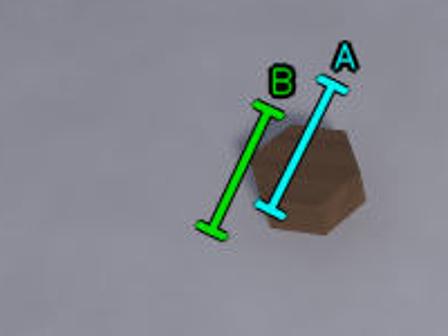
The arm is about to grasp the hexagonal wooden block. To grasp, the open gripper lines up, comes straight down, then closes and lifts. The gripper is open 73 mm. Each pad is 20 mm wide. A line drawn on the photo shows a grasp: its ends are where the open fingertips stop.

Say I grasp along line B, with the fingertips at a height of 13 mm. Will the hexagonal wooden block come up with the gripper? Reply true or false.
false
